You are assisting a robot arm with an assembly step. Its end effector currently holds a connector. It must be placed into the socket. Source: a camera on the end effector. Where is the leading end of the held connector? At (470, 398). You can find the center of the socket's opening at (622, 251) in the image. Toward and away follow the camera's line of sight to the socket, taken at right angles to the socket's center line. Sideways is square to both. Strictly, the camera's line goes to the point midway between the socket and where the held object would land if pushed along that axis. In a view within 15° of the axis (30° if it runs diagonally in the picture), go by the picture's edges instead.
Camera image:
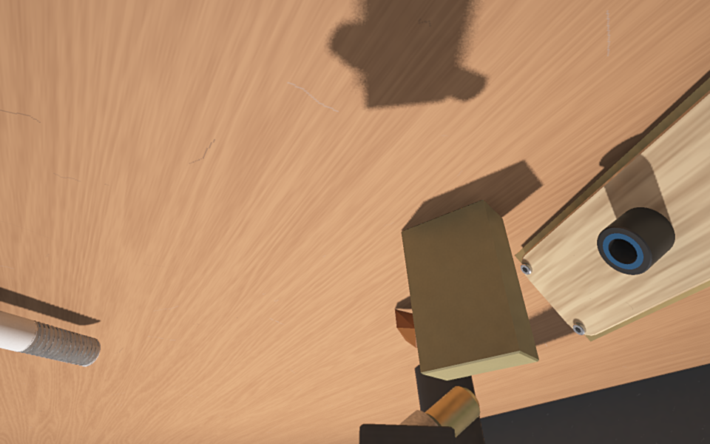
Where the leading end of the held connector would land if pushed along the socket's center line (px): (629, 259)
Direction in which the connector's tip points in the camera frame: [0.78, -0.44, 0.44]
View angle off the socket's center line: 43°
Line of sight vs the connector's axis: 65°
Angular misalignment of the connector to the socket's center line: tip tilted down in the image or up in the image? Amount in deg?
Up, 1°
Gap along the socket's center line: 76.3 mm
